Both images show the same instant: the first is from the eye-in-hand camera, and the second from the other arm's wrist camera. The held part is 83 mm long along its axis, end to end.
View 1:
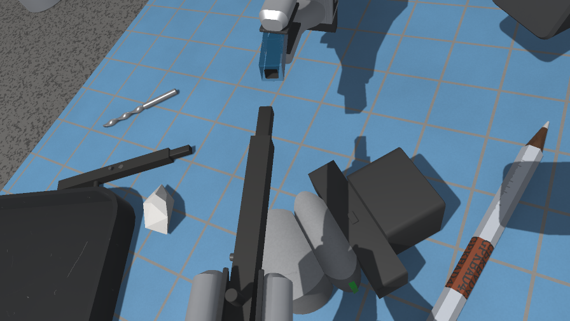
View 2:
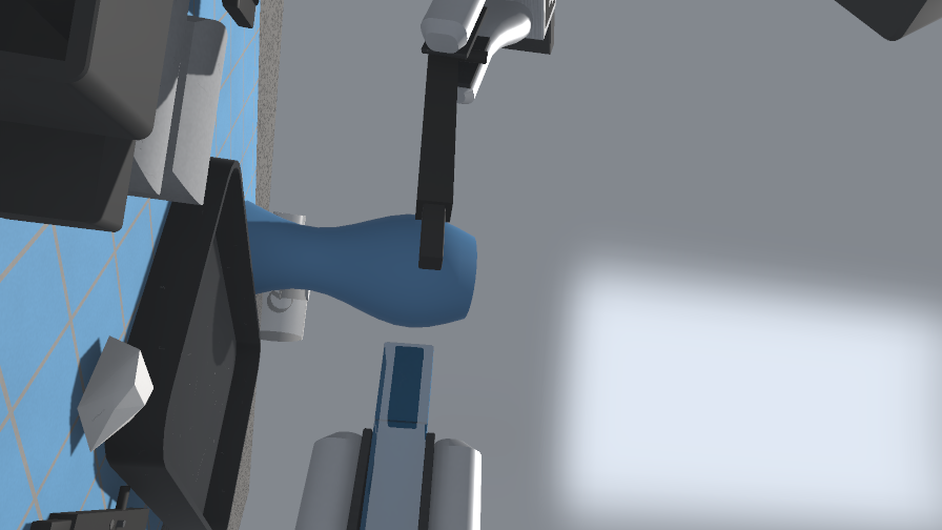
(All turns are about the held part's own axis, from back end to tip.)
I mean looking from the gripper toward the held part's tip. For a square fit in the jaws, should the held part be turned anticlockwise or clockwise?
Clockwise
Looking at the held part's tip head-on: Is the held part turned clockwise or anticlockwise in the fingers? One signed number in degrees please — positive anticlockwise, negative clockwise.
-13
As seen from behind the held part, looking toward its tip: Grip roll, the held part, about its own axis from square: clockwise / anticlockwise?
Anticlockwise
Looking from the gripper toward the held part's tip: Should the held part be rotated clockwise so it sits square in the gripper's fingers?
Yes
